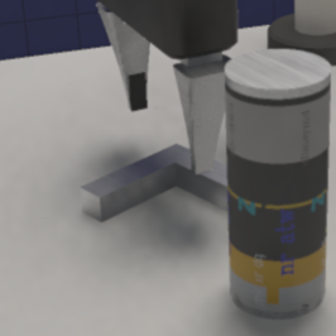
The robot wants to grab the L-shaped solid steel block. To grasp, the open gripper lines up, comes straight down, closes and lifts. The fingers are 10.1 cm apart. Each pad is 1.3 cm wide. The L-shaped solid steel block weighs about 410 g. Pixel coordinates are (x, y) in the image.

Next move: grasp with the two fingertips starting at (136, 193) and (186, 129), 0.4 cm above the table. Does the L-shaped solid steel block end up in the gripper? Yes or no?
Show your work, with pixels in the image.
Way in: a finger hits the L-shaped solid steel block at (142, 177).
Answer: No
